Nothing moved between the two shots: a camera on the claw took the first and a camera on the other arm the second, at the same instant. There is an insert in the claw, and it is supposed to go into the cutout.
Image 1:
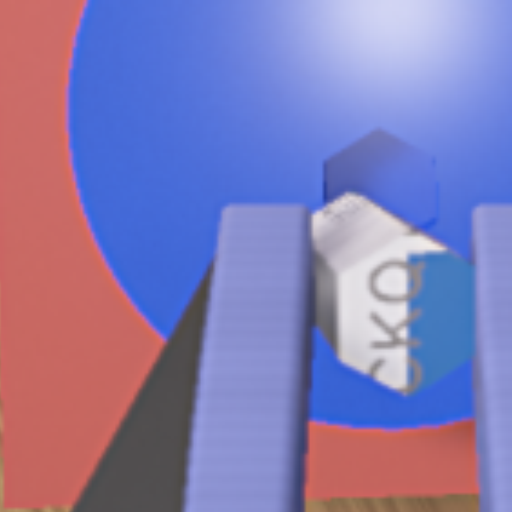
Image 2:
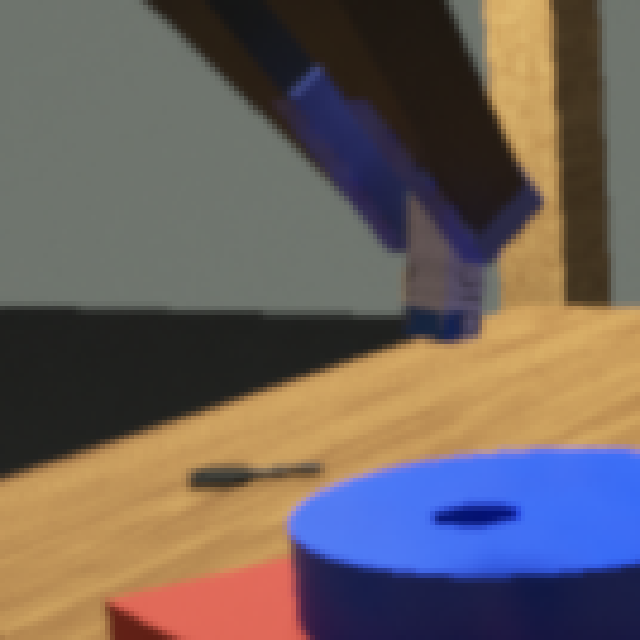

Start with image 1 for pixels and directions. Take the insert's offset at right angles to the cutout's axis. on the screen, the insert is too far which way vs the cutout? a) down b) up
a
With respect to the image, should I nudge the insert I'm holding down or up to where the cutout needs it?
up
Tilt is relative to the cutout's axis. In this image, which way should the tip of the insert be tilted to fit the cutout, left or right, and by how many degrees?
Right, 12 degrees
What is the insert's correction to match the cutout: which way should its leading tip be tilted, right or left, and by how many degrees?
Right, 12 degrees
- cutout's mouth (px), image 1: [380, 192]
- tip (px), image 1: [353, 258]
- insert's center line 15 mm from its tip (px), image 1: [381, 285]
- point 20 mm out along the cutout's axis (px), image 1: [378, 216]
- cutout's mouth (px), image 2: [475, 515]
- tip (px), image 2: [441, 329]
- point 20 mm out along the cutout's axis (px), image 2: [468, 398]
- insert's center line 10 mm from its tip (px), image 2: [444, 270]
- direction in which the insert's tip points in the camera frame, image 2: [-0.05, 0.90, 0.44]
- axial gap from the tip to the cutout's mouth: 31.5 mm
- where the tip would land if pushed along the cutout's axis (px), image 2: [453, 515]
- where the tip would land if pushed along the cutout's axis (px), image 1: [359, 213]
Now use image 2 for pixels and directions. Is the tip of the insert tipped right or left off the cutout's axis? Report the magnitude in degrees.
7° left
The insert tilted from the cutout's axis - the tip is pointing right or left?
left
